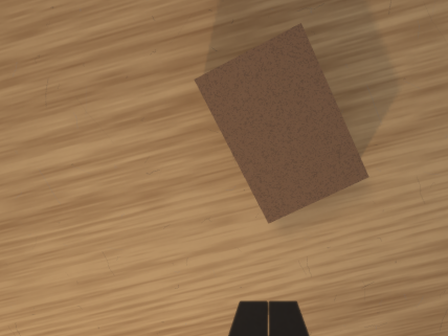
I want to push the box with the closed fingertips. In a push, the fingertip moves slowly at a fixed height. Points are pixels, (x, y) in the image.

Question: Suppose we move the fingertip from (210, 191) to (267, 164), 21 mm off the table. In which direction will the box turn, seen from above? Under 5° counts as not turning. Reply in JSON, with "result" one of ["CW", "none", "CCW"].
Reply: {"result": "CCW"}
